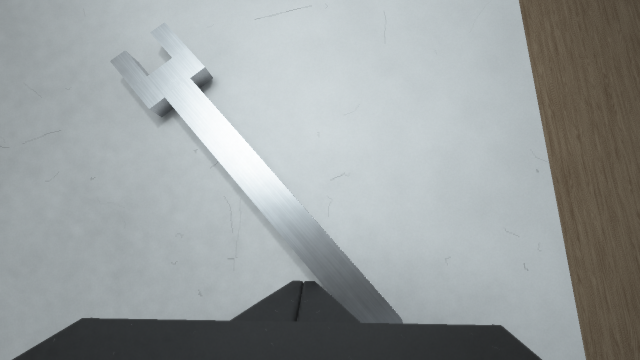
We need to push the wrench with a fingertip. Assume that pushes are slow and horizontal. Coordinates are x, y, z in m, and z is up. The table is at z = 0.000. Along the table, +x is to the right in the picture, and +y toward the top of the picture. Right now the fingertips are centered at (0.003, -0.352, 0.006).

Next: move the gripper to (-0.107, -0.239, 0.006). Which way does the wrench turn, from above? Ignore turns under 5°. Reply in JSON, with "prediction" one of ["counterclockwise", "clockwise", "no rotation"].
{"prediction": "no rotation"}

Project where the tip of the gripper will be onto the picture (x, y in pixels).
(123, 88)
